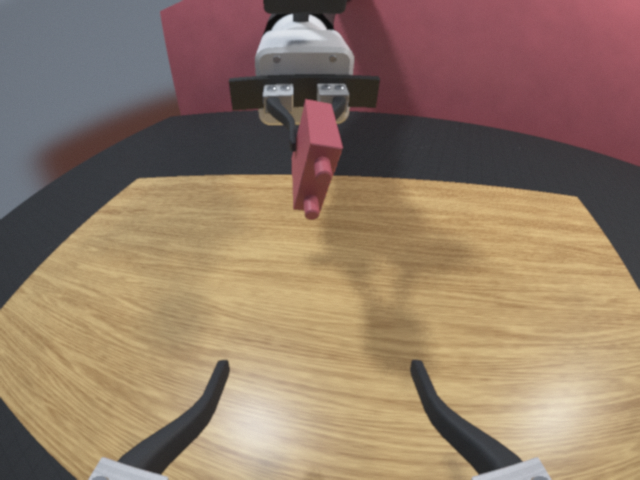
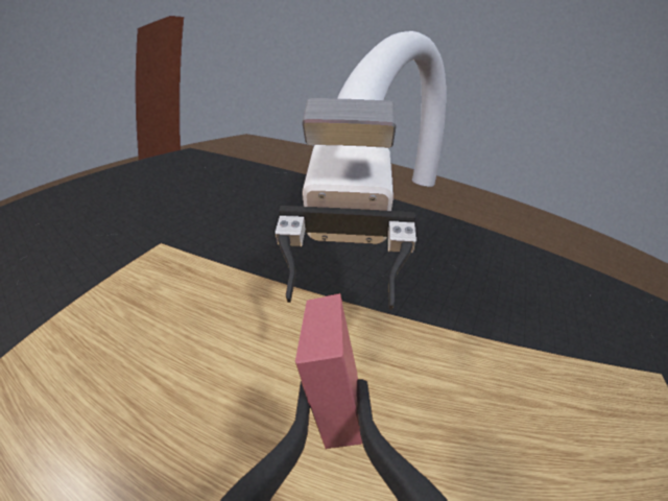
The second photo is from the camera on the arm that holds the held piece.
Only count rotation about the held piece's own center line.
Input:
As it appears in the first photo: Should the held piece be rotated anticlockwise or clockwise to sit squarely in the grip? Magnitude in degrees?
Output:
anticlockwise, 12°
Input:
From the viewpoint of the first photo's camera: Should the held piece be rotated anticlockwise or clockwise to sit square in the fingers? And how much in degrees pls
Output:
anticlockwise, 12°
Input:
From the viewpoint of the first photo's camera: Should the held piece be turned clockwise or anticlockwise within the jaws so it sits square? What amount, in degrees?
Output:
anticlockwise, 12°
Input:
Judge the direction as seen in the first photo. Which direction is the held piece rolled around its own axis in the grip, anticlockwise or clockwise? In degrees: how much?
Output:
clockwise, 12°
